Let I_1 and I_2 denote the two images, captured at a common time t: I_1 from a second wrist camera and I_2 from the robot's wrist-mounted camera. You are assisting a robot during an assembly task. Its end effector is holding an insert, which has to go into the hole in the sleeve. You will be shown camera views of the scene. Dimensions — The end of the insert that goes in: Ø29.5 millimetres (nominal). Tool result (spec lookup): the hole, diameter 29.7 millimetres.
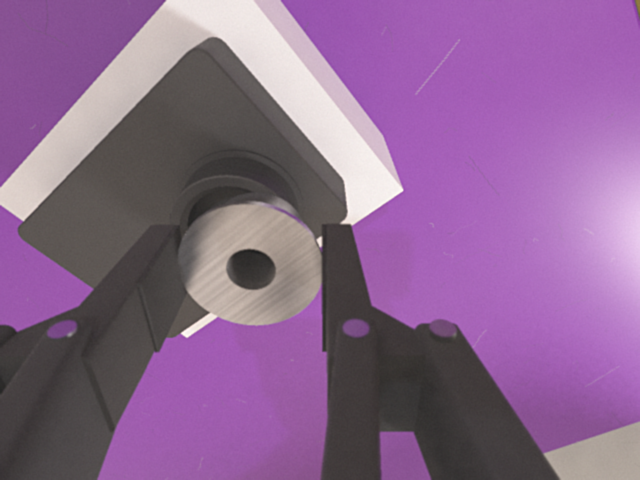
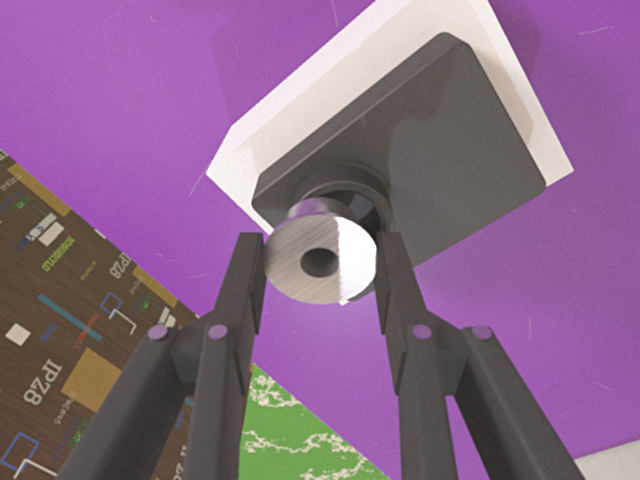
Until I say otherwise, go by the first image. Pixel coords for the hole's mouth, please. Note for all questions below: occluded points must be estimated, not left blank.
(233, 234)

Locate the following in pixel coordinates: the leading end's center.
(259, 235)

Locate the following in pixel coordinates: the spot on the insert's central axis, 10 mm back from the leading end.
(255, 252)

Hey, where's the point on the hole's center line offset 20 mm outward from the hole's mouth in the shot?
(221, 272)

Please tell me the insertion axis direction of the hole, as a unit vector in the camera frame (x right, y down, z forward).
[0.00, -0.55, 0.84]

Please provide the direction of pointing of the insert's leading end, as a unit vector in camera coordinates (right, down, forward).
[-0.01, -0.50, 0.87]

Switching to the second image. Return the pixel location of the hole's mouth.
(342, 229)

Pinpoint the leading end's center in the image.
(320, 230)

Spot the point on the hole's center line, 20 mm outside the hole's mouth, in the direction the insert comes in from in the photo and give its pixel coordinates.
(344, 260)

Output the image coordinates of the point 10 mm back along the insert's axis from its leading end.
(320, 246)

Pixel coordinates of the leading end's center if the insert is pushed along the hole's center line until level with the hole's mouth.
(320, 229)

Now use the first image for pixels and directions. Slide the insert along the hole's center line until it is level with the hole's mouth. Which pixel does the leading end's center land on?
(259, 233)

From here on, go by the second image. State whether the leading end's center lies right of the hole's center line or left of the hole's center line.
left

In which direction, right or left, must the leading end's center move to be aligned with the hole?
right

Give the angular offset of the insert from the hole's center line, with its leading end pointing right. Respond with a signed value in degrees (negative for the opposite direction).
+1

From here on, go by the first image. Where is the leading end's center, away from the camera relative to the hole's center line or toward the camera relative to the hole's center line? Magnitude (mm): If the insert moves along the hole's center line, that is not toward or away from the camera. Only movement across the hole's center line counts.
toward, 3 mm
